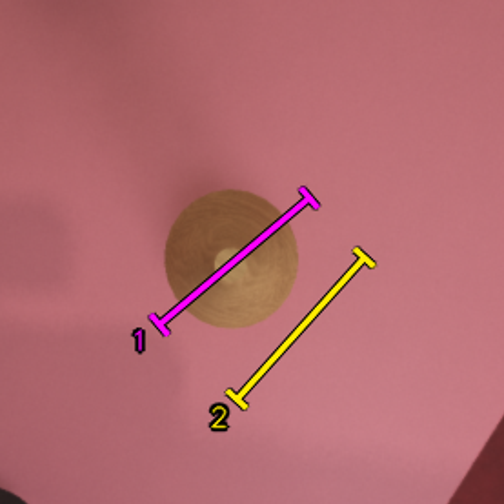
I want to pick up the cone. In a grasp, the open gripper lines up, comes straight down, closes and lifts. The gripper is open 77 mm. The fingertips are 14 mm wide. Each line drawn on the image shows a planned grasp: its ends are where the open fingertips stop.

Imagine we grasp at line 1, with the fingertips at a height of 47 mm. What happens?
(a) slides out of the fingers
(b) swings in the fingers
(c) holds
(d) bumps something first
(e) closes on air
c
